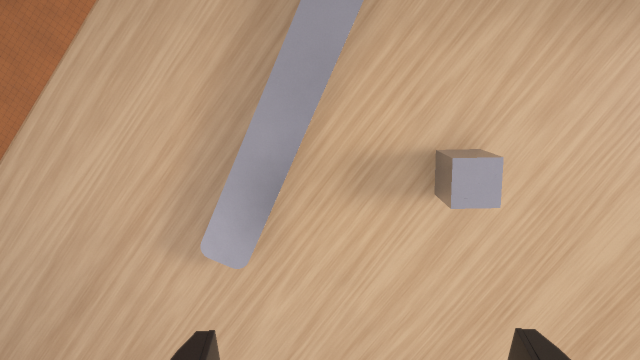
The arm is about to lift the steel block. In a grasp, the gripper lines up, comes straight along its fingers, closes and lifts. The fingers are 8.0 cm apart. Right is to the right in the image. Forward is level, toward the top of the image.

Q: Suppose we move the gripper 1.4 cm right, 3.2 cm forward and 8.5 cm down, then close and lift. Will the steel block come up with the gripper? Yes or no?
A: No

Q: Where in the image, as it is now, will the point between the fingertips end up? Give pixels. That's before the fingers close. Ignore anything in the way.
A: (378, 175)

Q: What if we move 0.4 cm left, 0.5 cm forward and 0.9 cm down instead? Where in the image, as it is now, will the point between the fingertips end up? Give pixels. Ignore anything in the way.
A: (347, 313)

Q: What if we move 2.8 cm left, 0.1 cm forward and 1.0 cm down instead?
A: (267, 322)
